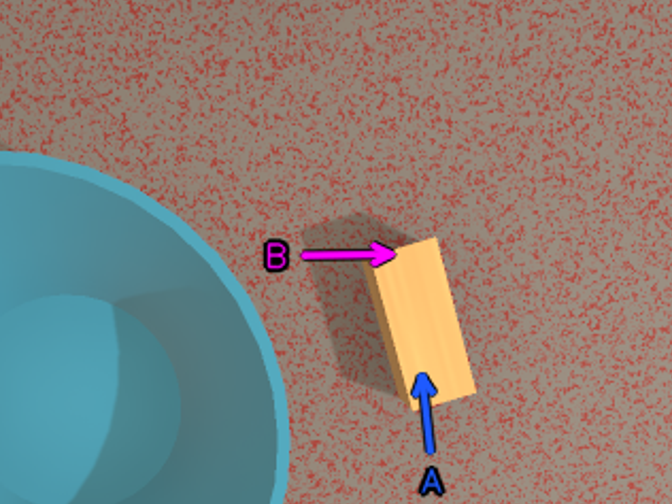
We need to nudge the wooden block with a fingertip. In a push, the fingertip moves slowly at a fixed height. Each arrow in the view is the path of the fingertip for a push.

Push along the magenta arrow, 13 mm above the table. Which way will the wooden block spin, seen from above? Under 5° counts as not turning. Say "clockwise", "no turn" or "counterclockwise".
clockwise
